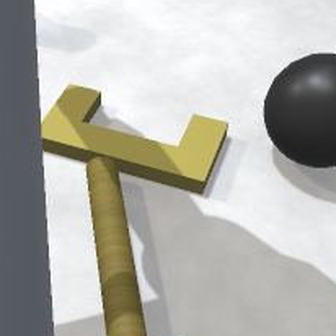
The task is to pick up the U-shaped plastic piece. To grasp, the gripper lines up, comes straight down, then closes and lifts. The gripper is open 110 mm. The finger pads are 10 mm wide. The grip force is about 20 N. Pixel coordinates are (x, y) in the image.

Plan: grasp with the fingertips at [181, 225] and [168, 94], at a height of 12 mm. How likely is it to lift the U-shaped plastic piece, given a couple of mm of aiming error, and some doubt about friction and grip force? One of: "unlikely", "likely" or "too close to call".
too close to call
